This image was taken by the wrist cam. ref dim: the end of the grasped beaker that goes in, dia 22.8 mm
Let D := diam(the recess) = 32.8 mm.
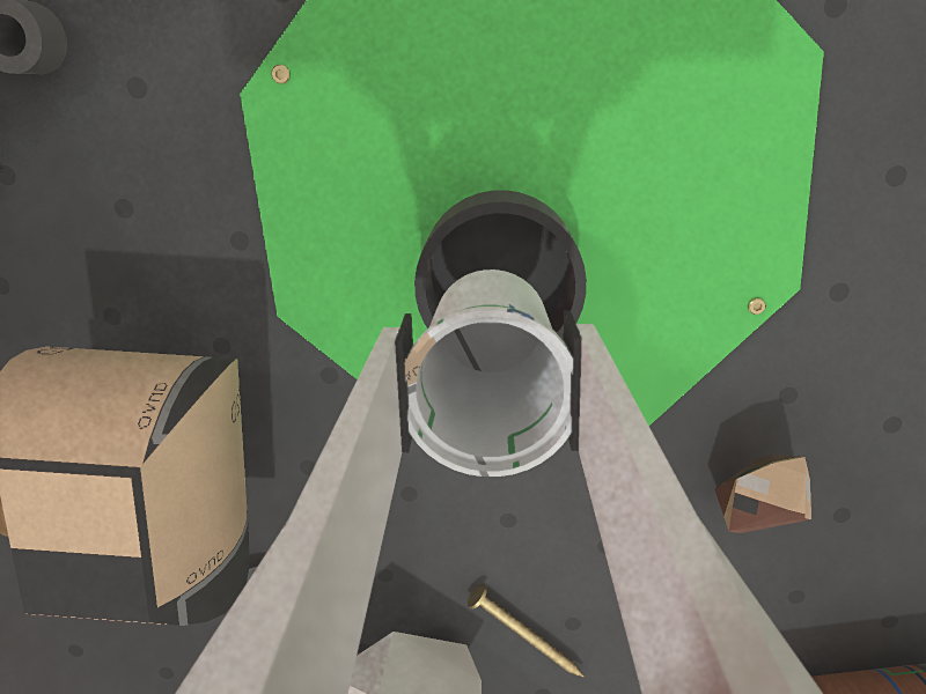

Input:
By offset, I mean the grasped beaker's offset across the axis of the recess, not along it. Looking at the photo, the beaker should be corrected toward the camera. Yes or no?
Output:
Yes
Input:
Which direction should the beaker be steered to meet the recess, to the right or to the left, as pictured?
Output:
It should be steered to the right.
